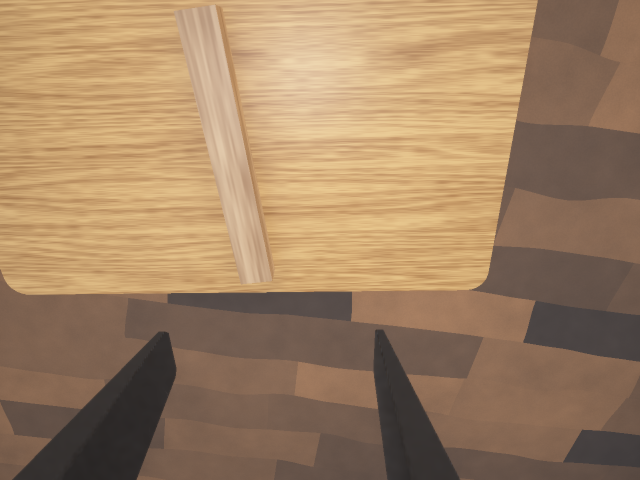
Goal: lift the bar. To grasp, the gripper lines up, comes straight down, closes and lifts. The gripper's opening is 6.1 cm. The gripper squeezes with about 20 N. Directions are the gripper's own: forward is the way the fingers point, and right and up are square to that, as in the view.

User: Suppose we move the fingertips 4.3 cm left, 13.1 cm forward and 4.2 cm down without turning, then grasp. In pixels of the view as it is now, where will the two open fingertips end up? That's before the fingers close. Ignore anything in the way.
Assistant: (187, 265) and (281, 264)

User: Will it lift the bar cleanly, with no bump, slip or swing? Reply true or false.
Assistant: true
